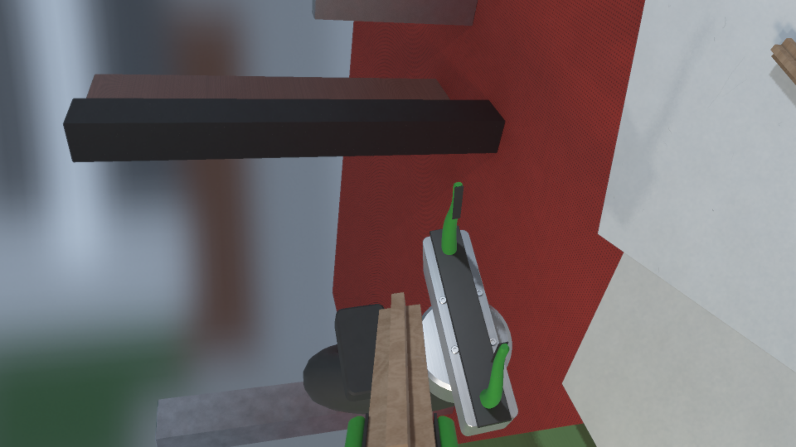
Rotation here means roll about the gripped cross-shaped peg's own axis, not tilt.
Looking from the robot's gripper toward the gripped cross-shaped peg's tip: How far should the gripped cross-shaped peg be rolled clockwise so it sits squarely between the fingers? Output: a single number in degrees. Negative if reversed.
8

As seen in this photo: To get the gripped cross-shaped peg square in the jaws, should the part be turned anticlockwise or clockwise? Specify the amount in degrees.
Clockwise, 8°

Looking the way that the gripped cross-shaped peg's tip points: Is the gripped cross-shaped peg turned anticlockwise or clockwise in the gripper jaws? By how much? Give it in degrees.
Anticlockwise, 8°
